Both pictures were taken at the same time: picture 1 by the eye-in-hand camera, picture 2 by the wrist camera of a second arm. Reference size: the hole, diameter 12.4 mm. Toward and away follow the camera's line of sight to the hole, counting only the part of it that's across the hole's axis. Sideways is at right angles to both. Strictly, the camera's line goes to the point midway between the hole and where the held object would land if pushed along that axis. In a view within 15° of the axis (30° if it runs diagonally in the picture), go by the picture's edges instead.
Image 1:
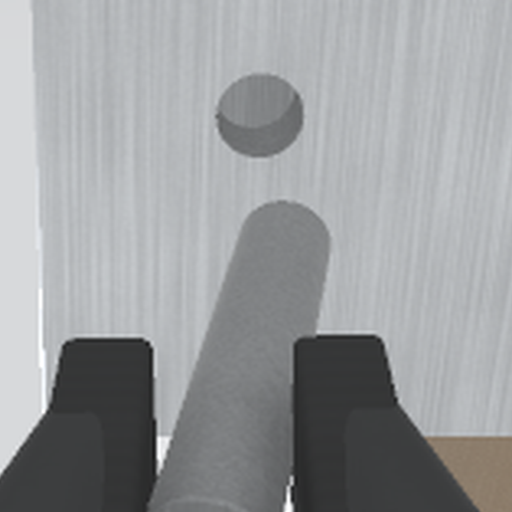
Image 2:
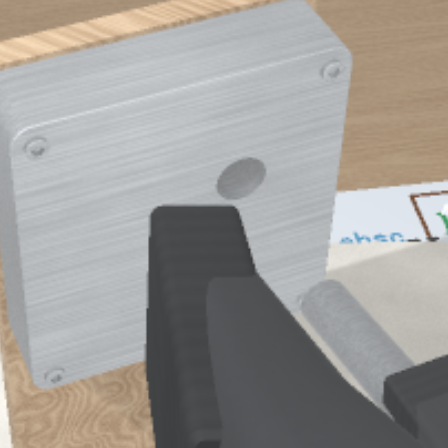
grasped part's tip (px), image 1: (284, 243)
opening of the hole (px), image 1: (260, 116)
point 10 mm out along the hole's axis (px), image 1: (266, 142)
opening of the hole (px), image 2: (241, 179)
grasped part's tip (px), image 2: (323, 301)
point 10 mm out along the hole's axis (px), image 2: (260, 207)
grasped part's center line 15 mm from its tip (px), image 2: (360, 343)
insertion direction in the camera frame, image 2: [-0.32, -0.60, 0.73]
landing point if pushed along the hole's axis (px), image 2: (239, 177)
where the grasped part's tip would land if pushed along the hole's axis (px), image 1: (256, 119)

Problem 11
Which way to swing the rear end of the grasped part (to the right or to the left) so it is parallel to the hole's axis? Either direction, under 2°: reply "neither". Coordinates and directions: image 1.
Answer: right

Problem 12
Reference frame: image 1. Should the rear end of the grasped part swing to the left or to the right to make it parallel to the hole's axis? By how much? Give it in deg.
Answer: 12° right

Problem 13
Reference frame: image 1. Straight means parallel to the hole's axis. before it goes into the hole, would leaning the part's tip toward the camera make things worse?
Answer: no
